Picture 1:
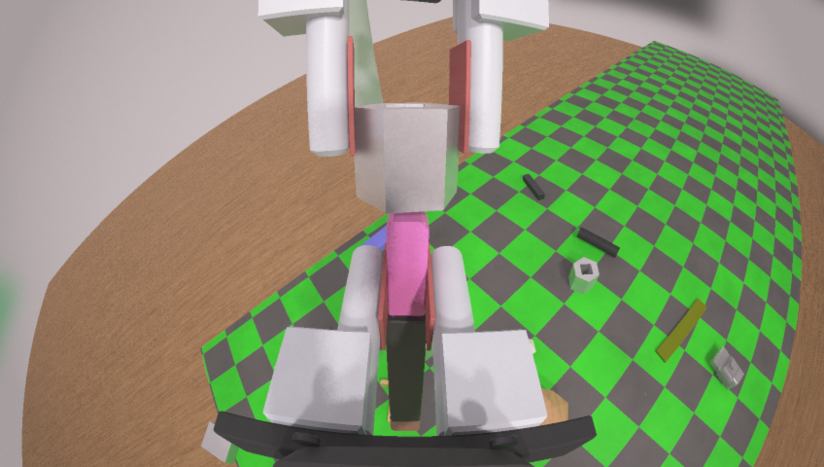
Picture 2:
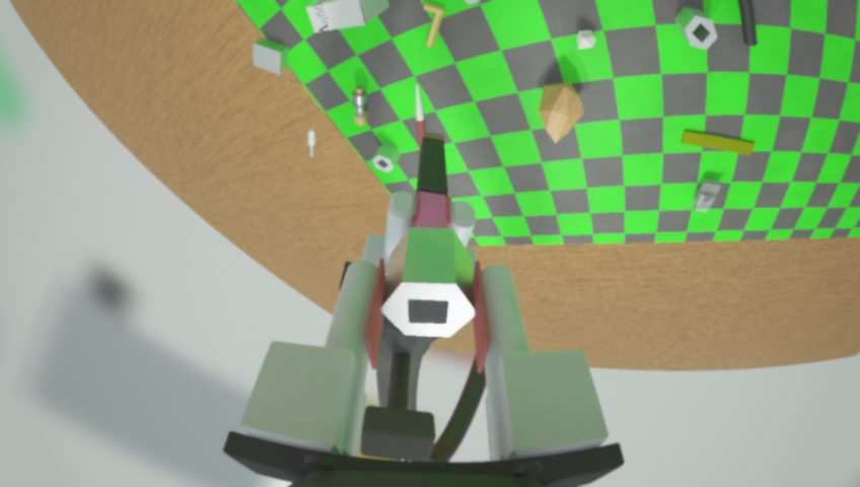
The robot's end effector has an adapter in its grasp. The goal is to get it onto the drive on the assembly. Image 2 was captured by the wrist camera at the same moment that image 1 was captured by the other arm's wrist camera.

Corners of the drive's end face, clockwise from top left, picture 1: [391, 209], [424, 210], [425, 223], [389, 222]
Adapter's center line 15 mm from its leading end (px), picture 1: [407, 146]

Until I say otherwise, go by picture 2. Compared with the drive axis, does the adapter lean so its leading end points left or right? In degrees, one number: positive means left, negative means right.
-1

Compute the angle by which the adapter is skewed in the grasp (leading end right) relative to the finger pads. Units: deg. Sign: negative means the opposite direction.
1
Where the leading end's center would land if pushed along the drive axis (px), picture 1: [407, 213]
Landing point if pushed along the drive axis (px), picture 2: [430, 245]

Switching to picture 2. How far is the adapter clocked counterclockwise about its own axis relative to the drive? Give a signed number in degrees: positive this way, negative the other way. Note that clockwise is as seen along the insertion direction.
9

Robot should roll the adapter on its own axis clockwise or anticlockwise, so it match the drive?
clockwise

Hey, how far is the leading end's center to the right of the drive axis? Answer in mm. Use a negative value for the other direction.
0.3
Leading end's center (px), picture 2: [430, 255]
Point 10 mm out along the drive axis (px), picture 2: [429, 267]

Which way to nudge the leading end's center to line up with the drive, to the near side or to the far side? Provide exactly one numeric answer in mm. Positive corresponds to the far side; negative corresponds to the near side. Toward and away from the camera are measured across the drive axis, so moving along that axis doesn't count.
2.2

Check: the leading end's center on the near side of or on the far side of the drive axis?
Near side
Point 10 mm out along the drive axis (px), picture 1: [408, 184]
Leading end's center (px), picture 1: [407, 195]
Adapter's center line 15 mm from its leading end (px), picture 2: [429, 284]
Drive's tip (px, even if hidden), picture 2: [429, 249]
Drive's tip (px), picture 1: [407, 216]
